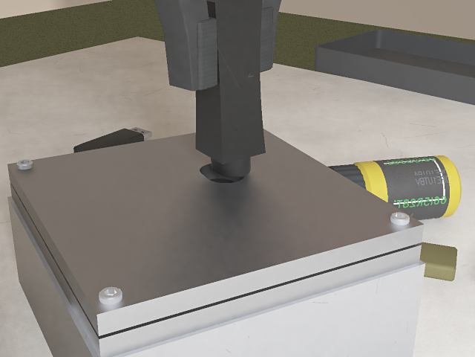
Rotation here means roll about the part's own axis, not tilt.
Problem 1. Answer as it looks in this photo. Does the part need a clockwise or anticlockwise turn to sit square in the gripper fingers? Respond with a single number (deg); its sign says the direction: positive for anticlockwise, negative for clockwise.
17
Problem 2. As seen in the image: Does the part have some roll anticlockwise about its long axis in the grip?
no
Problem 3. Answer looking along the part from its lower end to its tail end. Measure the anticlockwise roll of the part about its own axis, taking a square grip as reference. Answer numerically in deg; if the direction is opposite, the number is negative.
17
